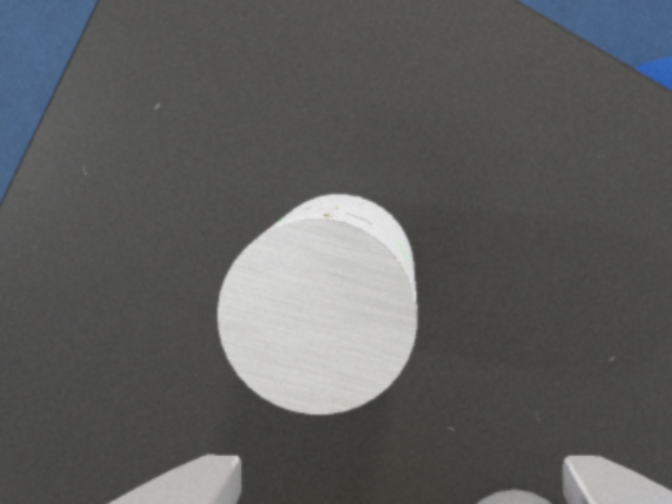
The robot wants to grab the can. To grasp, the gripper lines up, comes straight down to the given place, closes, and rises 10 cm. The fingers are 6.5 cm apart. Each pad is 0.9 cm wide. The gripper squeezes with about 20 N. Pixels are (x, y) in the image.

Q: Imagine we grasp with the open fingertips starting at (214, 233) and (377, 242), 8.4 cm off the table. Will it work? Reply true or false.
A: false
